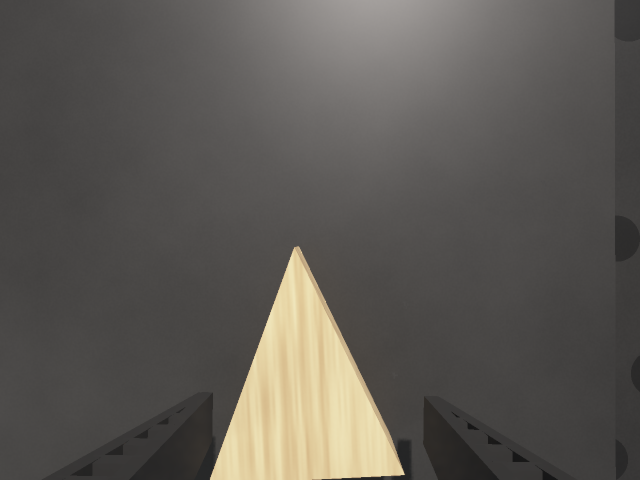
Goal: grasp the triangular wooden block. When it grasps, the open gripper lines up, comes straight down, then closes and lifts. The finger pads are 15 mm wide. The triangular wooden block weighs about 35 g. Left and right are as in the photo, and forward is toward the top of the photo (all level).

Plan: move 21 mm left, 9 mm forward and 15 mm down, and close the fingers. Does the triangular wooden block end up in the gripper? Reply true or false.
false

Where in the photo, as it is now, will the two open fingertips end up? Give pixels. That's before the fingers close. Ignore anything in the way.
(159, 371) and (350, 374)
